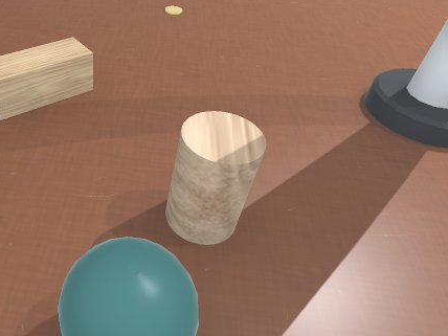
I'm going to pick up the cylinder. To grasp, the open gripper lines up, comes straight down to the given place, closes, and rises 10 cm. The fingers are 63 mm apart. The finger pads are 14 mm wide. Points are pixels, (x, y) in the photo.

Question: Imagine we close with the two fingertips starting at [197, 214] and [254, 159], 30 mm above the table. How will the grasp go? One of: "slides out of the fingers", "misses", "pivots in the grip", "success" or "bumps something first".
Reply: success
